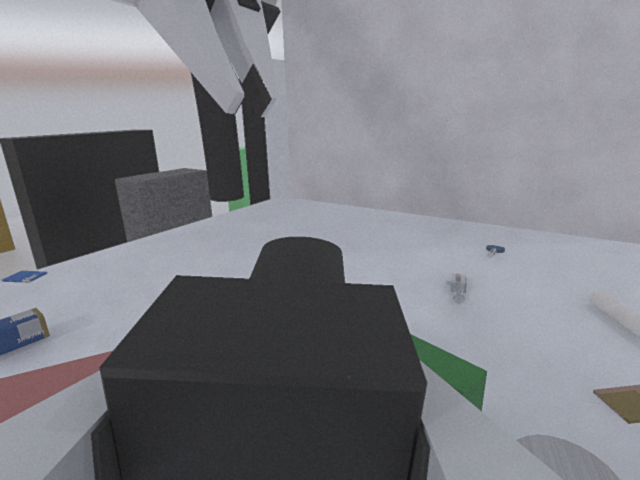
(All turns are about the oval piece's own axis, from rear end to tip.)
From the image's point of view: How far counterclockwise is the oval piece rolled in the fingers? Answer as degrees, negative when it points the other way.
0
